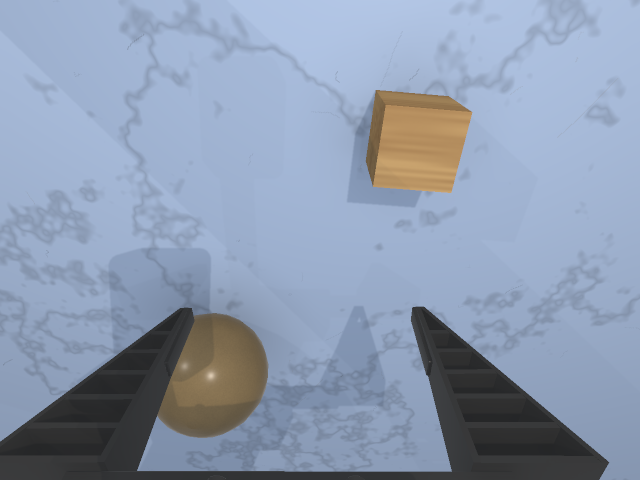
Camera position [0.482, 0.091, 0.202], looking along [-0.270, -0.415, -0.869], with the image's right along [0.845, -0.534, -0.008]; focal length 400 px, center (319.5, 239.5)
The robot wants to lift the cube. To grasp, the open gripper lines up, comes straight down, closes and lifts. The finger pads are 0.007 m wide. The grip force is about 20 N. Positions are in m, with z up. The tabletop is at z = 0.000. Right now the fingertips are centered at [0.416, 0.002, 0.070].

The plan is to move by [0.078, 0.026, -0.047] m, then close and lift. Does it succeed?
Yes

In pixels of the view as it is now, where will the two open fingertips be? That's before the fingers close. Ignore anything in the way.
[316, 134] and [523, 132]

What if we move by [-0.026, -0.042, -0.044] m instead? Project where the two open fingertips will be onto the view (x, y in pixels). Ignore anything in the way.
[229, 329] and [388, 329]

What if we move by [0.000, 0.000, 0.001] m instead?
[192, 316] and [412, 315]
